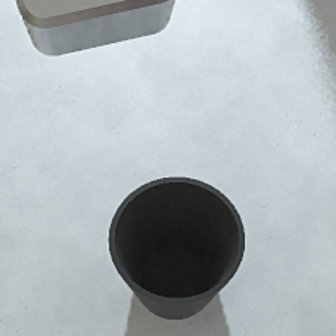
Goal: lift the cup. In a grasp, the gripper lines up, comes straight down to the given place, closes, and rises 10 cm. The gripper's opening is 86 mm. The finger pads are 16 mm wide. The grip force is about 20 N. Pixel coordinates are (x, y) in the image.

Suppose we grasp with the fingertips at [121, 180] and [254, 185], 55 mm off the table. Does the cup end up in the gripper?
No
